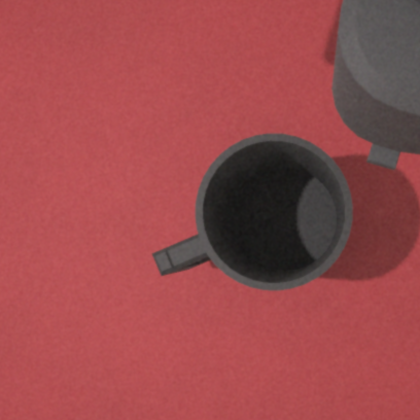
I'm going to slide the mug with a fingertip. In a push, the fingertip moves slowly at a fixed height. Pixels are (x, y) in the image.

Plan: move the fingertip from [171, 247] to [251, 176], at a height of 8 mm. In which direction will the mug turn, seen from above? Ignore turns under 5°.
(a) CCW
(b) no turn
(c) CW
c
